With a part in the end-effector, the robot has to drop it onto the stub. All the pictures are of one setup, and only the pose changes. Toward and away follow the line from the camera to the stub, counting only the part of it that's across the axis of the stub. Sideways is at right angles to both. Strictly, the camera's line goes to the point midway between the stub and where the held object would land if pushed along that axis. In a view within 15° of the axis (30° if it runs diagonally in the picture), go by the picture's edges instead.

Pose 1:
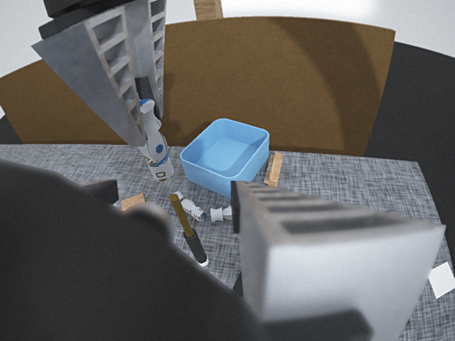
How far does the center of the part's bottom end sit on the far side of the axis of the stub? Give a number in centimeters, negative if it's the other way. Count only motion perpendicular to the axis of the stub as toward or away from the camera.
0.0
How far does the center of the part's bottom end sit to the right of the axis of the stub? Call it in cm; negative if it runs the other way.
0.0
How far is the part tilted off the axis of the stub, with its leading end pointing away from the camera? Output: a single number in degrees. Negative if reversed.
0.0
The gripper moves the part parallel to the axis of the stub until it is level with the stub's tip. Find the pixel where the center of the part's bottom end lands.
(173, 197)

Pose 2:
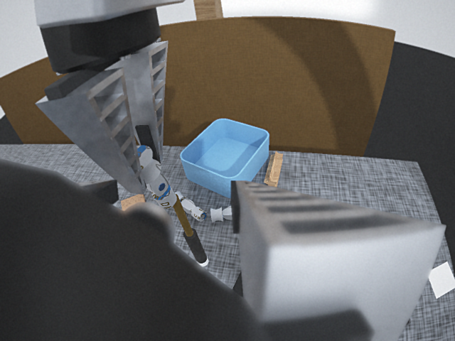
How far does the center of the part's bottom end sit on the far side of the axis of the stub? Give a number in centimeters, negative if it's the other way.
-0.1
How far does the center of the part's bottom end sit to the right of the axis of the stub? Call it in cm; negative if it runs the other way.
-0.6
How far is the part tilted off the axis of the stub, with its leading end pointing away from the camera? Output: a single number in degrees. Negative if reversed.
8.0
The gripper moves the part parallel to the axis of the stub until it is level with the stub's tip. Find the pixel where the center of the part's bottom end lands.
(168, 201)

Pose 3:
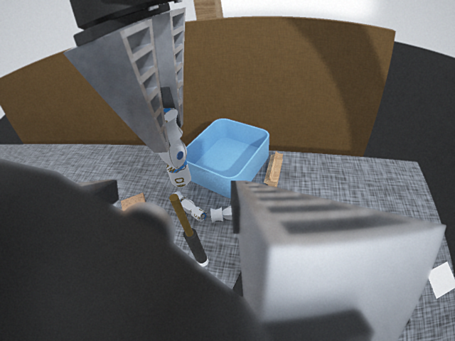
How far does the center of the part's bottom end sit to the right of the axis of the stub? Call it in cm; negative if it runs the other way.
1.1
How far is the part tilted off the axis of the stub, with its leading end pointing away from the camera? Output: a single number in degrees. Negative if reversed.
-2.2
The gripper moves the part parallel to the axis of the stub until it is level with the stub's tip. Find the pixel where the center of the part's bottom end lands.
(186, 193)

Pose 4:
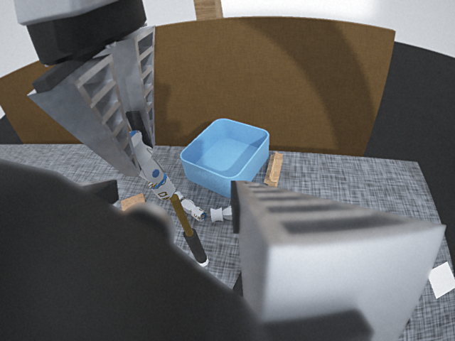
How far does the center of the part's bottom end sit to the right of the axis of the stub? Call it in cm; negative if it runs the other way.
-0.4
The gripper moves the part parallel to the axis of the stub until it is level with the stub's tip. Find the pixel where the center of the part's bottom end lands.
(169, 199)
